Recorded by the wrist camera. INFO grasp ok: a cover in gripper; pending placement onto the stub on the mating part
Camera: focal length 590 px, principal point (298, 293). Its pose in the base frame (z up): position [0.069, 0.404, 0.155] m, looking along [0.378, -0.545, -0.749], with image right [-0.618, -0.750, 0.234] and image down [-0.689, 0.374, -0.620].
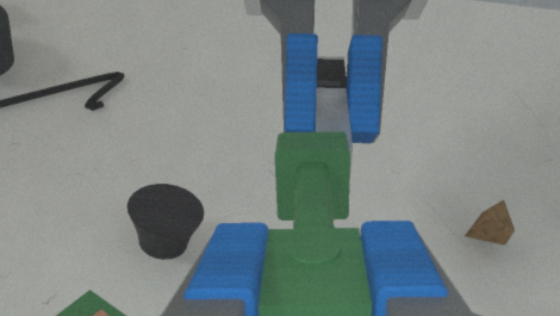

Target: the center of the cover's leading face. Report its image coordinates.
(312, 165)

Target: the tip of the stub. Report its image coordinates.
(333, 163)

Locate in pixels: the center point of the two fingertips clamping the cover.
(315, 268)

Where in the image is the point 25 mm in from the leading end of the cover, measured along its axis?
(312, 199)

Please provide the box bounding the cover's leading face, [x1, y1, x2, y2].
[277, 131, 346, 197]

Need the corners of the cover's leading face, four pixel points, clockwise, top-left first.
(277, 132), (346, 131), (345, 196), (279, 197)

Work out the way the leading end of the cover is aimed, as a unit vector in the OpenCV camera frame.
[0.01, -0.53, 0.85]

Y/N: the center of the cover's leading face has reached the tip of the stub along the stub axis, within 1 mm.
No

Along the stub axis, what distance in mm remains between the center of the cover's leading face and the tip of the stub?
13.1 mm

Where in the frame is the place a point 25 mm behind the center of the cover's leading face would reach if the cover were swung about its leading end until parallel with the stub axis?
(312, 213)

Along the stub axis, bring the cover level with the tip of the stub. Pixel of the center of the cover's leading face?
(312, 144)

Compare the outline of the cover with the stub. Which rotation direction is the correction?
Clockwise

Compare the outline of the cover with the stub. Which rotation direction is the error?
Counterclockwise

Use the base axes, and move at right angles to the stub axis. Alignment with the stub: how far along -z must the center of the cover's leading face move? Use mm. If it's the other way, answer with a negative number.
4.8

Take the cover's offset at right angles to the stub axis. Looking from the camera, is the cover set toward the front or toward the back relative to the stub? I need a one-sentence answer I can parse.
It is set toward the front.

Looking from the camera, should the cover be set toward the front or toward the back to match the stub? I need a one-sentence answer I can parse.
It should be set toward the back.

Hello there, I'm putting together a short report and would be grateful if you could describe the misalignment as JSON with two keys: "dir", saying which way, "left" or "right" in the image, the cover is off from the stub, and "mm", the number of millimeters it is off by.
{"dir": "left", "mm": 6.3}

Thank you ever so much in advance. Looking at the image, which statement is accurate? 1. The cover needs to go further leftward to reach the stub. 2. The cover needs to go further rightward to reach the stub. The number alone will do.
2

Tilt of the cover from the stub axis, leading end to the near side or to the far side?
Far side

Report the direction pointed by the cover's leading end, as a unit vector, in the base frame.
[0.67, -0.67, -0.31]

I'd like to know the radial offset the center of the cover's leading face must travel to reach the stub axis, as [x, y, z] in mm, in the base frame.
[-6.0, -5.5, -4.8]

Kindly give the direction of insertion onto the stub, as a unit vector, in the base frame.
[0.73, -0.67, -0.16]
